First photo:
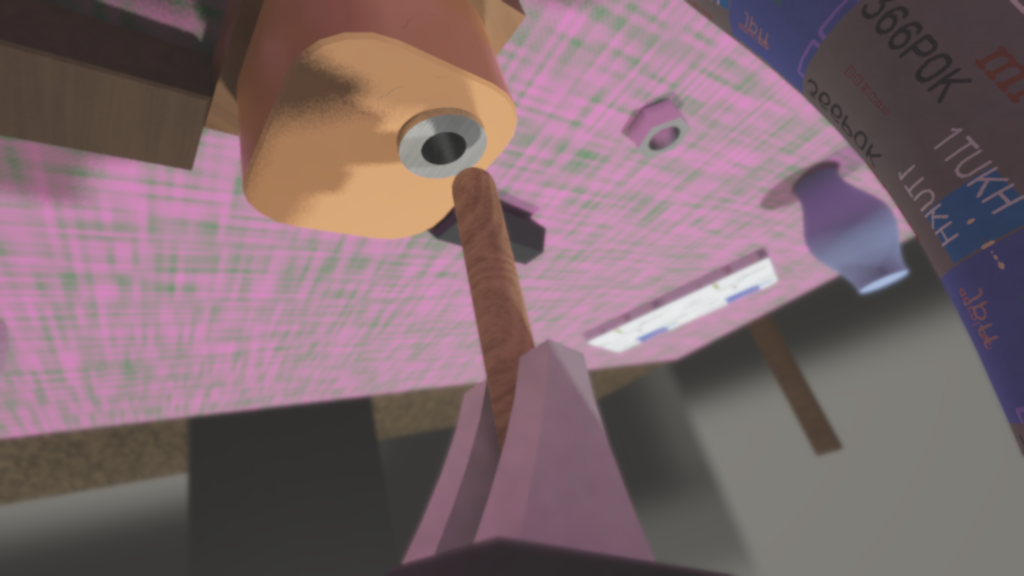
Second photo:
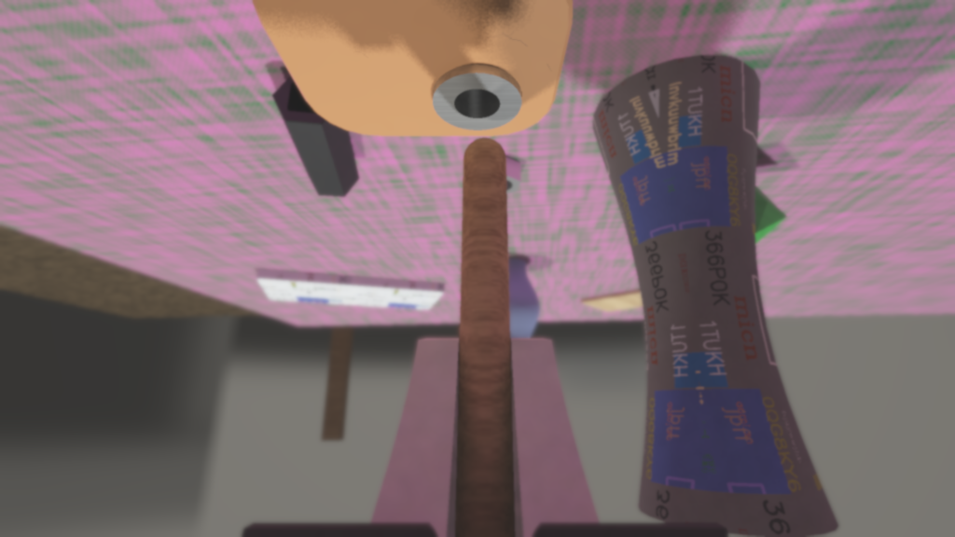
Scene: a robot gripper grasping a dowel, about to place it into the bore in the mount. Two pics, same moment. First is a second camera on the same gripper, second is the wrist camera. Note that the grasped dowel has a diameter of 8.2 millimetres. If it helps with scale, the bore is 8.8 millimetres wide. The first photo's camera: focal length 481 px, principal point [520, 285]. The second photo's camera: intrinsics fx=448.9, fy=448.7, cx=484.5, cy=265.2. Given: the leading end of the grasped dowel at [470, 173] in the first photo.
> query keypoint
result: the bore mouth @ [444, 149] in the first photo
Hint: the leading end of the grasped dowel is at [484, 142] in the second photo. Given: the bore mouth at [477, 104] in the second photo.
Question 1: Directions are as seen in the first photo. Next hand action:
Tilt the dowel's rear end 4 degrees right and 4 degrees farther from the camera, pivoting on its tip. Move the dowel 3.4 mm left and 1.3 mm closer to the camera. Then guide it straight in.
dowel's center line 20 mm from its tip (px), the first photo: [489, 262]
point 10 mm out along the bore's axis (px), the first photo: [456, 190]
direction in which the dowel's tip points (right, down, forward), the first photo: [-0.21, -0.86, 0.47]
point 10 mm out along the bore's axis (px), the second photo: [476, 150]
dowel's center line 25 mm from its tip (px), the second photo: [484, 261]
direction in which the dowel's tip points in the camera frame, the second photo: [0.00, -0.92, 0.39]
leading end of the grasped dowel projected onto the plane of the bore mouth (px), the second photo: [484, 115]
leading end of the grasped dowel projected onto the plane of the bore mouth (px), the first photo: [462, 148]
